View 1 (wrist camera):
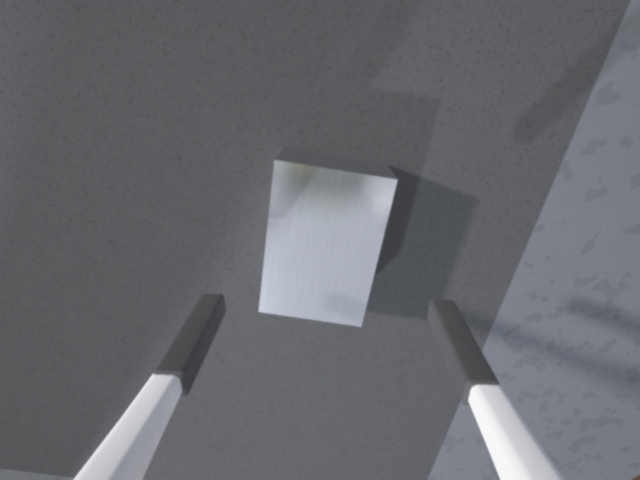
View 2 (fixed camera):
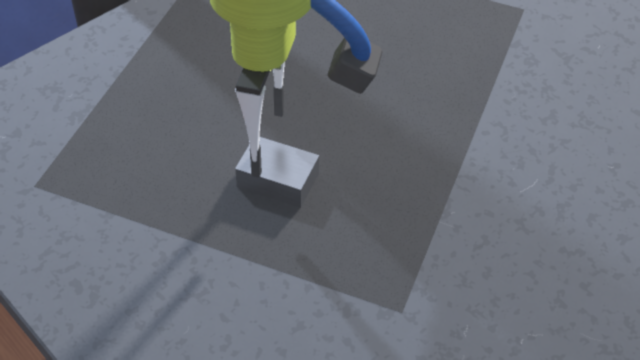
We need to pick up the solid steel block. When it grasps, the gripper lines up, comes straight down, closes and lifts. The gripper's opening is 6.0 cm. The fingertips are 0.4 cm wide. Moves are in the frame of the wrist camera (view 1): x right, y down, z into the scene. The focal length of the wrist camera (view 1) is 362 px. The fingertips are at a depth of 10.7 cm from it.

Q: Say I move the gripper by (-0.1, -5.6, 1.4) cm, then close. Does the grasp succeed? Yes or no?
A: No

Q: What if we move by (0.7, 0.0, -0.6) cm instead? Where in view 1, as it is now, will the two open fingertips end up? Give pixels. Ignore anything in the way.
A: (245, 306) and (459, 312)

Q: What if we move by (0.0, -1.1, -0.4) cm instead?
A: (221, 268) and (432, 273)

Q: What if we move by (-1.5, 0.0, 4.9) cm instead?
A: (219, 283) and (358, 287)

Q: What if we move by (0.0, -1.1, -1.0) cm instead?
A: (216, 271) and (439, 276)

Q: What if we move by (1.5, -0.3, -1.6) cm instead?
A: (269, 301) and (509, 307)
